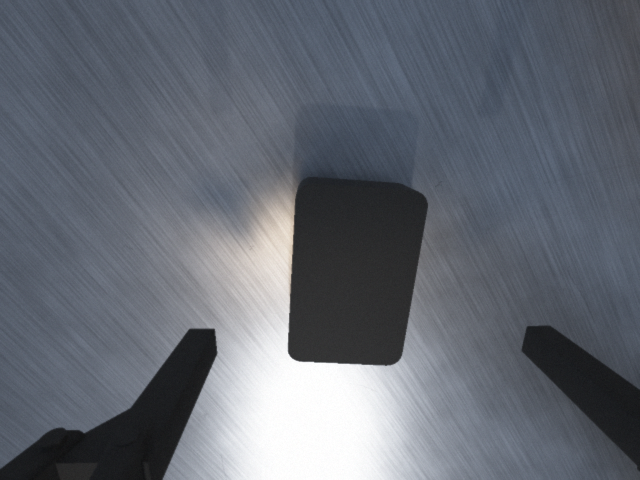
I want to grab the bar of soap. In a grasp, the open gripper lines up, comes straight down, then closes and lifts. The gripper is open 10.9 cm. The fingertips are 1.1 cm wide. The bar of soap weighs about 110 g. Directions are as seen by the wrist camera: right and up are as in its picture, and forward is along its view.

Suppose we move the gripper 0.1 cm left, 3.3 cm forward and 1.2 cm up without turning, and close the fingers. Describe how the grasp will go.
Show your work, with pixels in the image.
Open fingertips: [237, 291] and [476, 290]
Their height above the table: 3.0 cm
Way in: clear.
Between the pads: nothing. They close 0.4 cm short of it.
Answer: The fingers miss it, and close on air.

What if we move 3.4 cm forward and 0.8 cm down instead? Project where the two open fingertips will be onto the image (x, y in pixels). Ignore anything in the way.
[240, 335] and [477, 333]
